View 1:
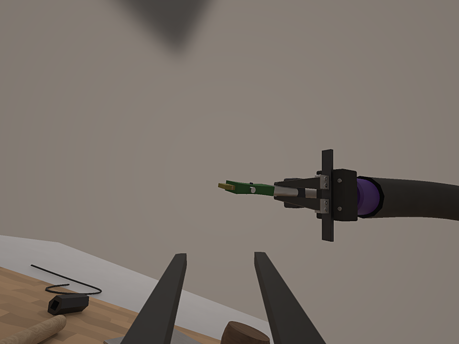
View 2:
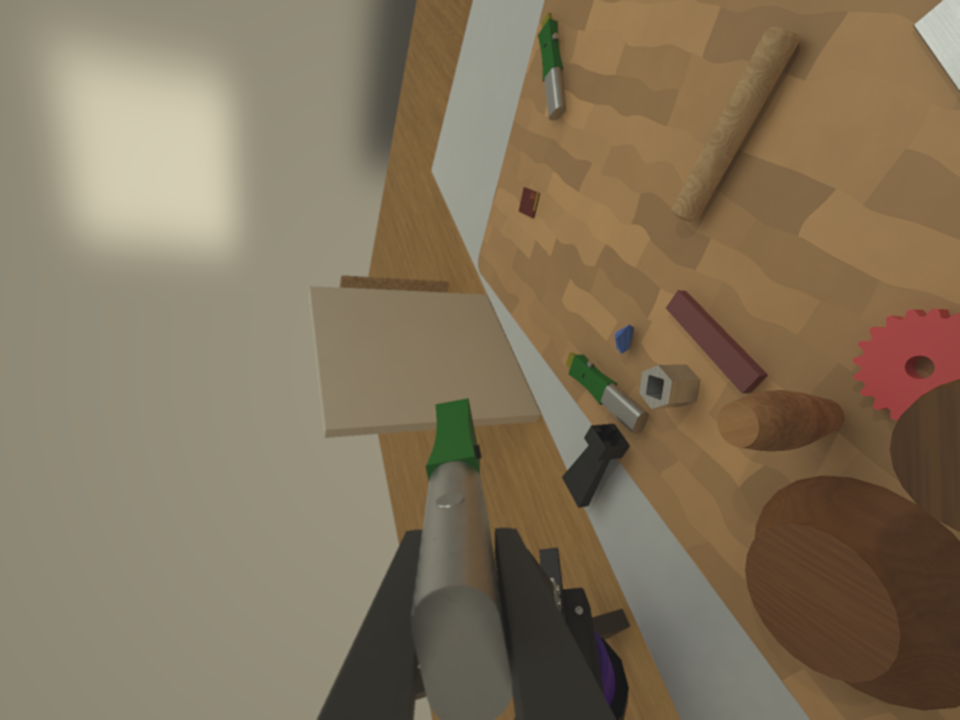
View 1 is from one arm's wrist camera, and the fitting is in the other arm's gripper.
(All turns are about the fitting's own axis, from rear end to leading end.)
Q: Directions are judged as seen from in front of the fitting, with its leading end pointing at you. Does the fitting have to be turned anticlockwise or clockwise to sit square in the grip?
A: anticlockwise
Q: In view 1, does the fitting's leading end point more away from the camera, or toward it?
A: toward
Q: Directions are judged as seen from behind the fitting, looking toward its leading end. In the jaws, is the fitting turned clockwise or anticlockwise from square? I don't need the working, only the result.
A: anticlockwise
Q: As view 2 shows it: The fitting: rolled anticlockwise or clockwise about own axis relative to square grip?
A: anticlockwise
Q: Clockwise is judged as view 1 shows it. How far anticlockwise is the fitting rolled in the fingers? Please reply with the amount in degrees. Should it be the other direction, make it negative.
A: -10.4
